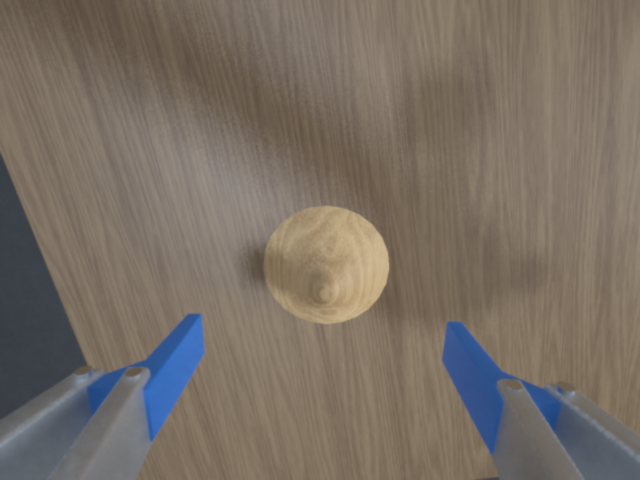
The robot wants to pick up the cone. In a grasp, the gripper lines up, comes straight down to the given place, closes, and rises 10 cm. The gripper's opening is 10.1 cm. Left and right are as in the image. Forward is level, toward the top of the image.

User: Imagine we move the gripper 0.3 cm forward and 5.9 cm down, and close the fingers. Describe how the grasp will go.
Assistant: It slips out of the fingers as they lift.
